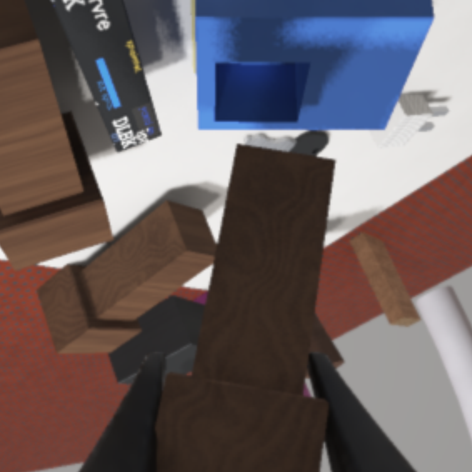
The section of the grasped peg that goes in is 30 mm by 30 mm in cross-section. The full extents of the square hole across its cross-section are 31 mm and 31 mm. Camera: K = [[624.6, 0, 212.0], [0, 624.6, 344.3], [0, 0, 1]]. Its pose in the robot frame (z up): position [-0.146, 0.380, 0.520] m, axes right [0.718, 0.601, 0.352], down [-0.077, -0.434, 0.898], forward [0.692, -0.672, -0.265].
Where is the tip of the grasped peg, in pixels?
(280, 178)
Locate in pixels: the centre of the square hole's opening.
(259, 94)
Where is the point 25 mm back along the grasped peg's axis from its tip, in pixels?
(268, 248)
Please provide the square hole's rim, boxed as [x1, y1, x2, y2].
[214, 62, 310, 122]
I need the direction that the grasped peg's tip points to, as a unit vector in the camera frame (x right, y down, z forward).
[0.18, -0.94, 0.28]
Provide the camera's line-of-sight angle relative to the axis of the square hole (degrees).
51.7
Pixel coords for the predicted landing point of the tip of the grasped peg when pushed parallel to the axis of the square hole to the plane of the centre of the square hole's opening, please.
(276, 80)
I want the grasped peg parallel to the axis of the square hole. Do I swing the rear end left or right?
right
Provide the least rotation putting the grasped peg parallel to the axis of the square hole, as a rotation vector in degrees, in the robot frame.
[-7, 8, 0]
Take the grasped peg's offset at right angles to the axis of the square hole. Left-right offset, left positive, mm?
-6.0 mm
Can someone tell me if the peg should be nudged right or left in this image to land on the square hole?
It should be nudged left.
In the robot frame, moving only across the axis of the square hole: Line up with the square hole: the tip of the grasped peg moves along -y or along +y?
-y
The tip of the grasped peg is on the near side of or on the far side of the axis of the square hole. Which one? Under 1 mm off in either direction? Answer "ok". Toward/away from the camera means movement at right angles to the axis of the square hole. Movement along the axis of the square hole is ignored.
near side
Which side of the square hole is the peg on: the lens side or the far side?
the lens side
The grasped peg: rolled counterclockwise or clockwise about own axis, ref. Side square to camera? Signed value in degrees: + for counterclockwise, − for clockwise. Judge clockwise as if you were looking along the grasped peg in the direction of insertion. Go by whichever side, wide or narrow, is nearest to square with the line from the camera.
-1.5
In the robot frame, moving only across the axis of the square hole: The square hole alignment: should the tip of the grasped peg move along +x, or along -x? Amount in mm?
0.5 mm +x
